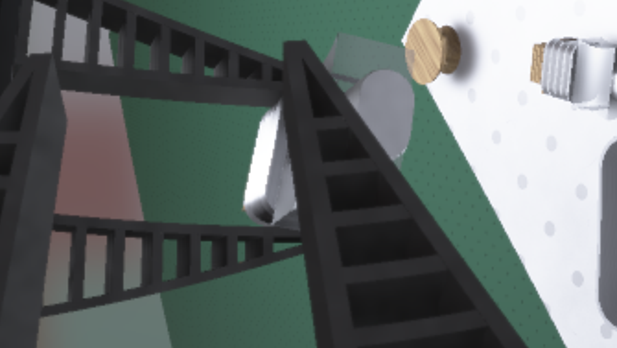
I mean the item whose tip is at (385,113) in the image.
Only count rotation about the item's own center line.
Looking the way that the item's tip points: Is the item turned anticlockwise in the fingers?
Yes
